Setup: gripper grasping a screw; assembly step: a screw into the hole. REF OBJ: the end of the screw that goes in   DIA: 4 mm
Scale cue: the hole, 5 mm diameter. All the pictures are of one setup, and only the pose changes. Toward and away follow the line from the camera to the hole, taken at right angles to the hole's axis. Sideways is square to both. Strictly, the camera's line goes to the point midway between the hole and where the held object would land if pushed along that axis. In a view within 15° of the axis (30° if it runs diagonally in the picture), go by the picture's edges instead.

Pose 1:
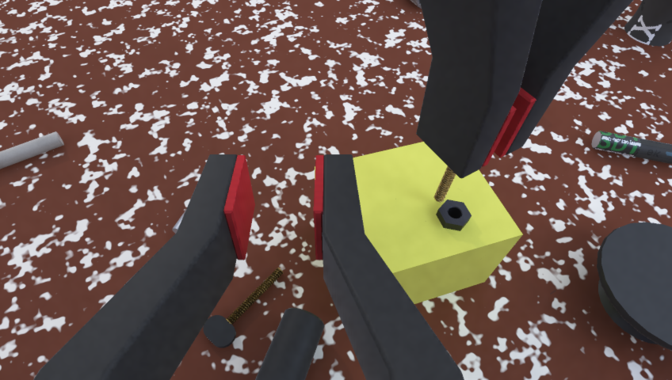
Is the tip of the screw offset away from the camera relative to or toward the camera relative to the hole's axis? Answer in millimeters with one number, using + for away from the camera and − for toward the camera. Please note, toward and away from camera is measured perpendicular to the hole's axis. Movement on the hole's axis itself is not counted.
+3.0

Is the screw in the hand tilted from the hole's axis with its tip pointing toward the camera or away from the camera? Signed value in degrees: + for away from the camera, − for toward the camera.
-1

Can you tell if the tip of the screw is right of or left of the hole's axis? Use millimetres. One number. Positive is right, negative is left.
-7.4

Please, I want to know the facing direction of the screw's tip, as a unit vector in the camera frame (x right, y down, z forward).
[-0.05, 0.58, 0.81]

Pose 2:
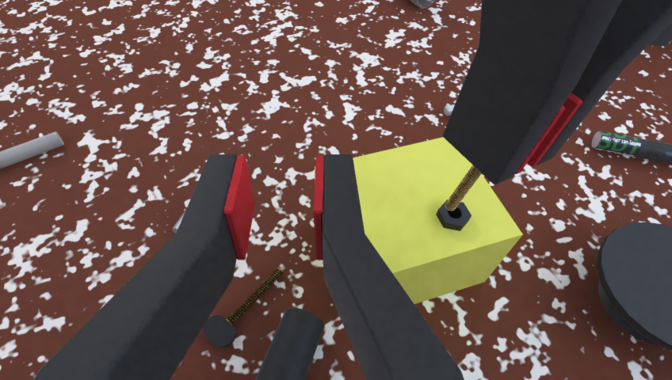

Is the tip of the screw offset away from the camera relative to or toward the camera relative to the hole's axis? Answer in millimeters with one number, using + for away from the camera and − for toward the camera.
-3.2

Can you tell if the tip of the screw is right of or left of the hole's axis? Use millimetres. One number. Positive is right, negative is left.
-2.5

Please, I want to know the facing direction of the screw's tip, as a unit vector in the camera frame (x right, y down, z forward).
[-0.17, 0.58, 0.80]

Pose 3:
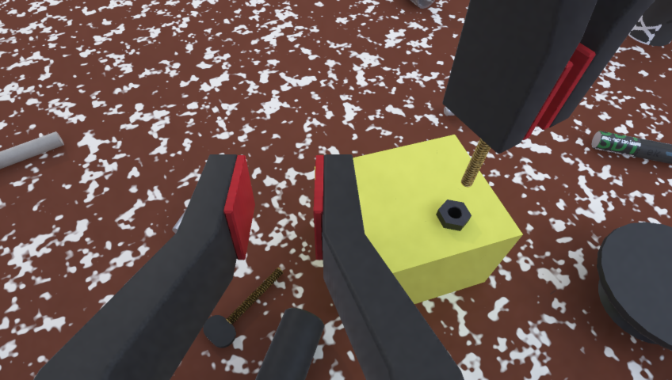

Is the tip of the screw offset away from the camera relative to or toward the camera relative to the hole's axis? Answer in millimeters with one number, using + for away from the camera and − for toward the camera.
-1.3

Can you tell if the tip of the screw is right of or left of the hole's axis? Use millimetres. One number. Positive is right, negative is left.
-0.9

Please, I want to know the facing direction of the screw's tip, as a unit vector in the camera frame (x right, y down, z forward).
[-0.02, 0.59, 0.81]
